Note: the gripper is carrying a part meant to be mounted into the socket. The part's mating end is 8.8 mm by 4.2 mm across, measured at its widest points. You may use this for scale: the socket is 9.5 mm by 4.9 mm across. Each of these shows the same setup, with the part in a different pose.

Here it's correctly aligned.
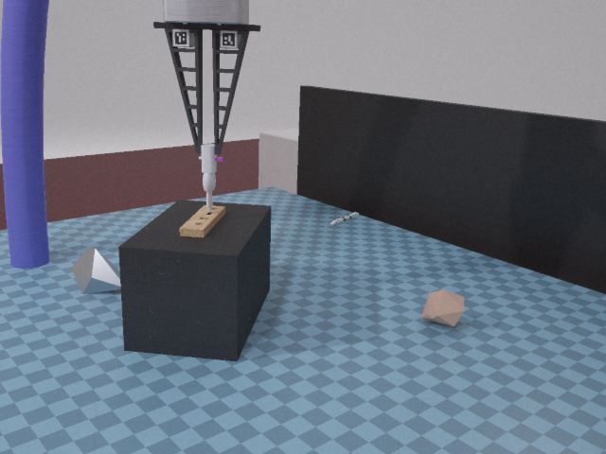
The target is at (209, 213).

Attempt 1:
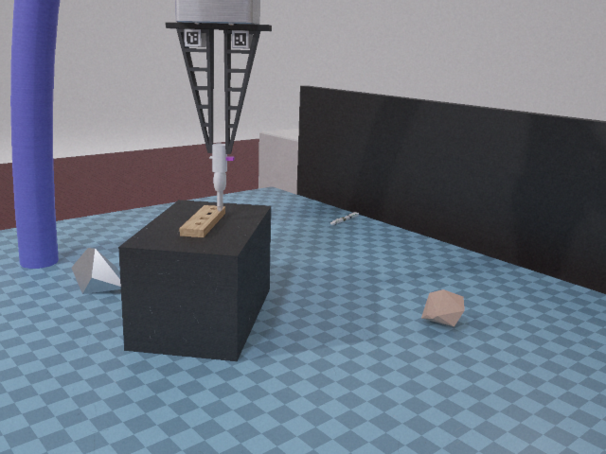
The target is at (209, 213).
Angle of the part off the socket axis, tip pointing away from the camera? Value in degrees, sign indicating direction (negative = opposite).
0
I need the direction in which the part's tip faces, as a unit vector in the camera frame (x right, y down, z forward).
[-0.03, 0.96, 0.28]

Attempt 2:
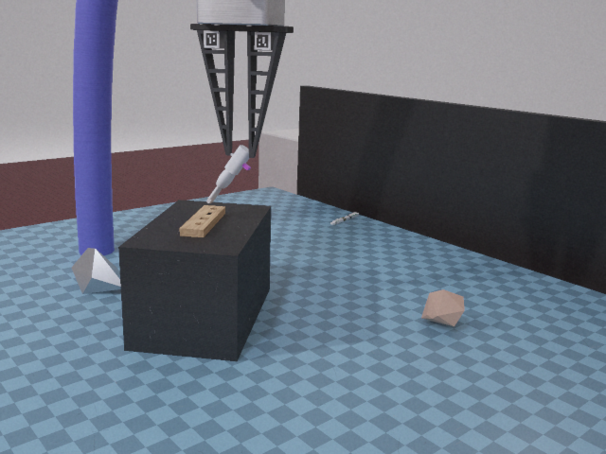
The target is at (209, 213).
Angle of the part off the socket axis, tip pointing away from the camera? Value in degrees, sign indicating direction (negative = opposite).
10
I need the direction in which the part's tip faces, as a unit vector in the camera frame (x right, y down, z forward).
[-0.58, 0.76, 0.29]
